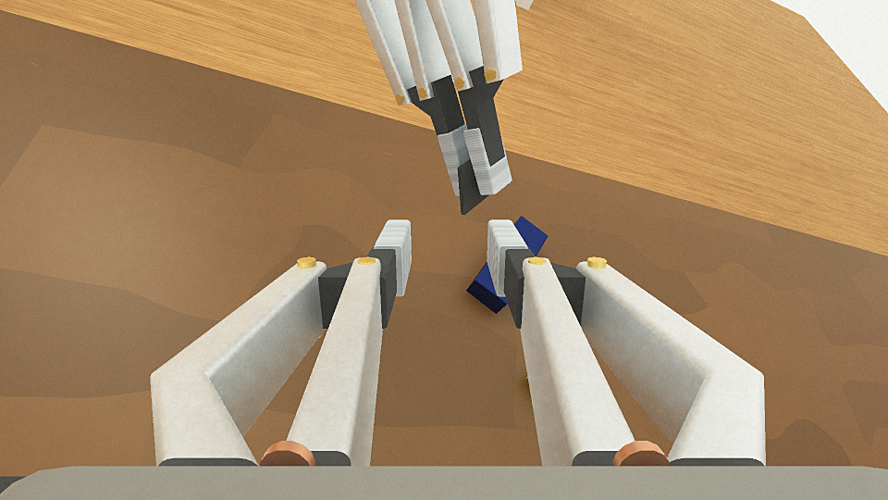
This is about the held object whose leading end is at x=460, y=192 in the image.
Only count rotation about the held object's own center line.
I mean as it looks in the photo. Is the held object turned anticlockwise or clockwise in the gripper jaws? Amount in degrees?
16° clockwise
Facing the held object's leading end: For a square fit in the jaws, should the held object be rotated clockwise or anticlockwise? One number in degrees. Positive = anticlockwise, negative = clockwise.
16
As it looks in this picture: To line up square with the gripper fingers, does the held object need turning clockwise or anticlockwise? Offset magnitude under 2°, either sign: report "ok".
anticlockwise
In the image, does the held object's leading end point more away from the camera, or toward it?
toward
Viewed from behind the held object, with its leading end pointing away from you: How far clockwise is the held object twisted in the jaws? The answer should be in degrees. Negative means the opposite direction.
-16
